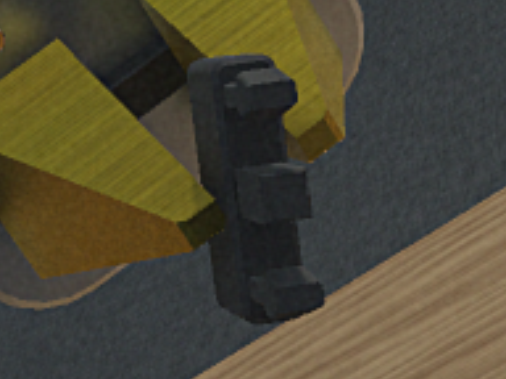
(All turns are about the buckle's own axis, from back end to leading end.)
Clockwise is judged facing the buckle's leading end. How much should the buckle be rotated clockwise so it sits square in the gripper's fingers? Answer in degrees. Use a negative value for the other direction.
-29
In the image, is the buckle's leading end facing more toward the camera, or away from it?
Toward
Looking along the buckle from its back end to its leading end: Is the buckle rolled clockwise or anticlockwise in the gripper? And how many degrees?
Anticlockwise, 29°
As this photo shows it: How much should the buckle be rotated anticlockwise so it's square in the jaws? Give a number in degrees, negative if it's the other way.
+29
